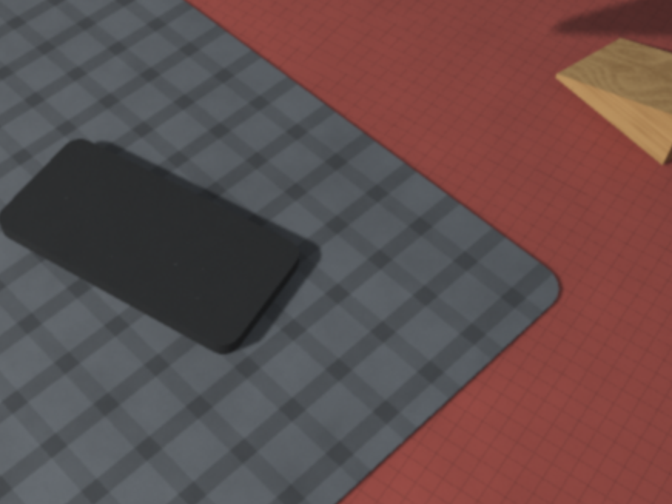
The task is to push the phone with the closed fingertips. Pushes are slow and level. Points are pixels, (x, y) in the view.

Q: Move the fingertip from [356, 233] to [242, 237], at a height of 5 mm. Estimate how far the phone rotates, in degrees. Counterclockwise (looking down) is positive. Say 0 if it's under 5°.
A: -8
